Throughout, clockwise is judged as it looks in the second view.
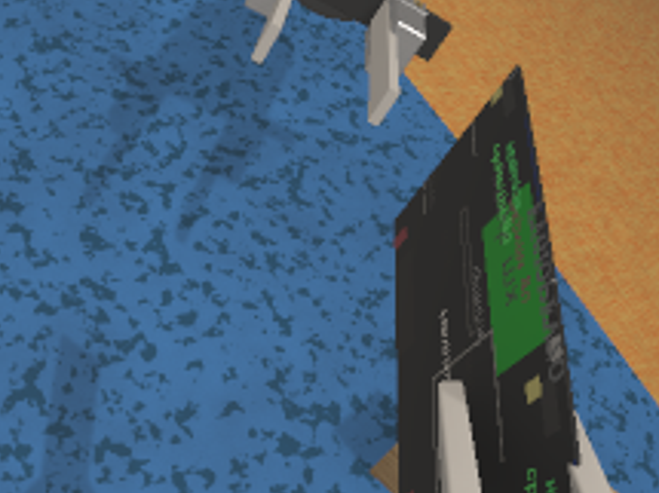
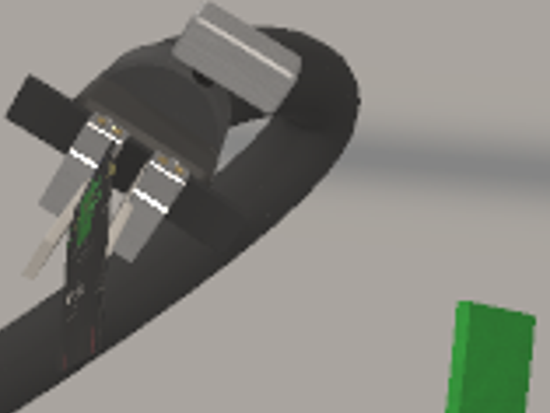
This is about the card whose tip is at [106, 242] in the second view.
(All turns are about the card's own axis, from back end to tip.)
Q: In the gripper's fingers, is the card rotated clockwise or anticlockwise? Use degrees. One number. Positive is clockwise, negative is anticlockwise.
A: -27

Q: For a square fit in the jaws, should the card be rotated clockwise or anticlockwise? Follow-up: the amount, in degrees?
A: Clockwise, 27°
